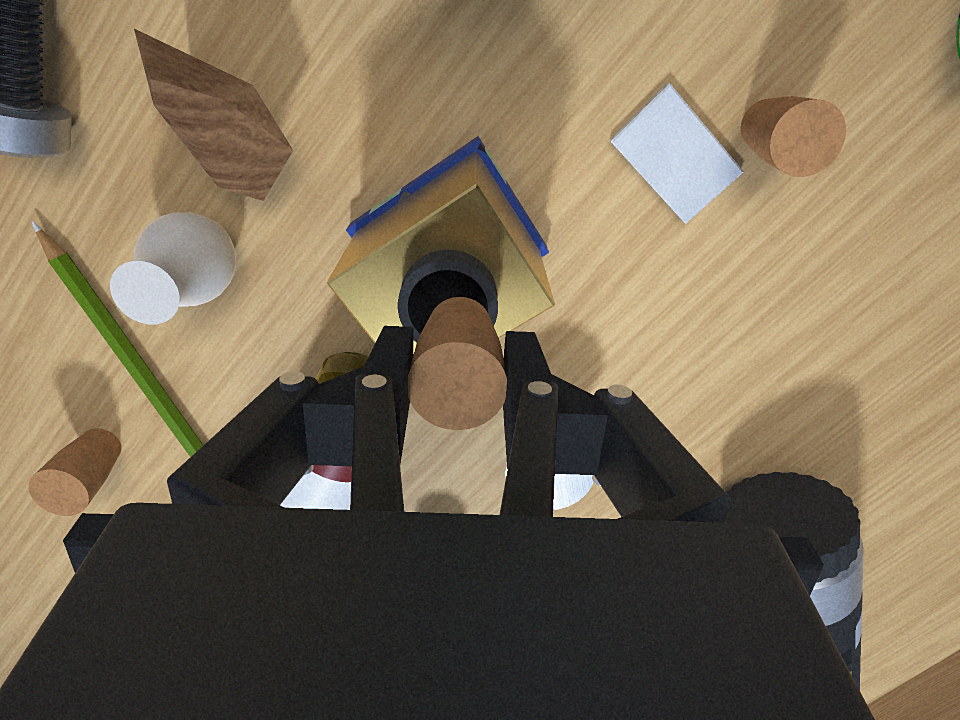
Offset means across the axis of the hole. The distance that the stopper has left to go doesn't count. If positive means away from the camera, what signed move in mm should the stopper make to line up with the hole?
-1.5 mm
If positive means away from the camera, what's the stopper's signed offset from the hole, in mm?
+1.5 mm
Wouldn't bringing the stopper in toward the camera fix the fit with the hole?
Yes
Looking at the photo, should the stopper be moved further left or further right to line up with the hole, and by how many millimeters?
Further left, 3.4 mm
